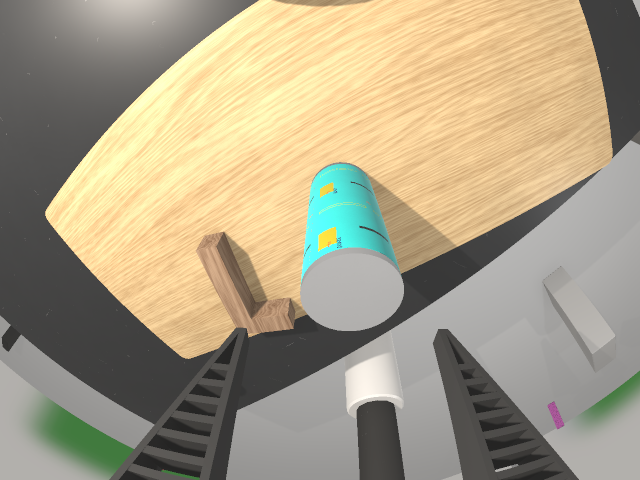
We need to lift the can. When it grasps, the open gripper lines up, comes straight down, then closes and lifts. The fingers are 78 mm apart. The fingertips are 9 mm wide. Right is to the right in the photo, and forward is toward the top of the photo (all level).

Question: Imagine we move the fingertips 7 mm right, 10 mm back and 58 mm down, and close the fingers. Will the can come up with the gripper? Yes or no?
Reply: Yes

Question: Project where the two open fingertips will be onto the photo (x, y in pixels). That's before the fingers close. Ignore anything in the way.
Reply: [282, 269] and [417, 271]

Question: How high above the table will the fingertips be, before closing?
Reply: 111 mm

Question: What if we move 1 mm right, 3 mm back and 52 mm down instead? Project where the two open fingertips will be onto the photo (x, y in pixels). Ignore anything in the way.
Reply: [268, 265] and [410, 267]

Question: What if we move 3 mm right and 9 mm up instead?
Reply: [251, 353] and [447, 352]

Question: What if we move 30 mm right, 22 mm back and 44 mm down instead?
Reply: [322, 302] and [455, 301]

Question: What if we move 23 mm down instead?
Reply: [258, 297] and [423, 299]

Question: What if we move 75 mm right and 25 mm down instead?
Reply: [417, 295] and [544, 290]

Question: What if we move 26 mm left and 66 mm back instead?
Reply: [222, 405] and [359, 412]
